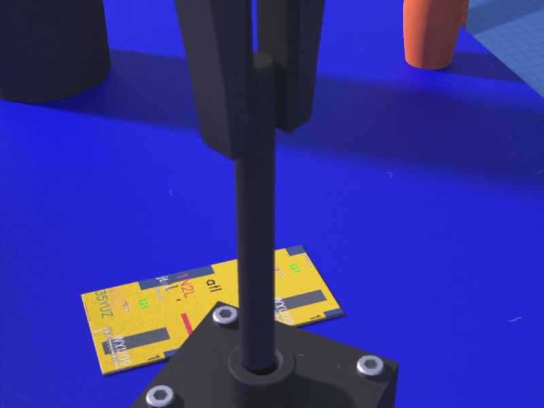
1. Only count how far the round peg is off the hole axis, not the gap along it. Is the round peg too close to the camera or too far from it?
Too close
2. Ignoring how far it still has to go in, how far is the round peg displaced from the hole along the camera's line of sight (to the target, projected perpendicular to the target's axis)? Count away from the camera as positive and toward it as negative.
-10 mm
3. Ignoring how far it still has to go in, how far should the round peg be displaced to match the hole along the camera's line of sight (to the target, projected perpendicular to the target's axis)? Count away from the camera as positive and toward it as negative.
+10 mm
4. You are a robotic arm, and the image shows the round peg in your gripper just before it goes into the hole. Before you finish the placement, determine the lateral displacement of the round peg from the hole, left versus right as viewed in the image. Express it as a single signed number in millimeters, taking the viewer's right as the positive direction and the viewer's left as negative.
-1 mm
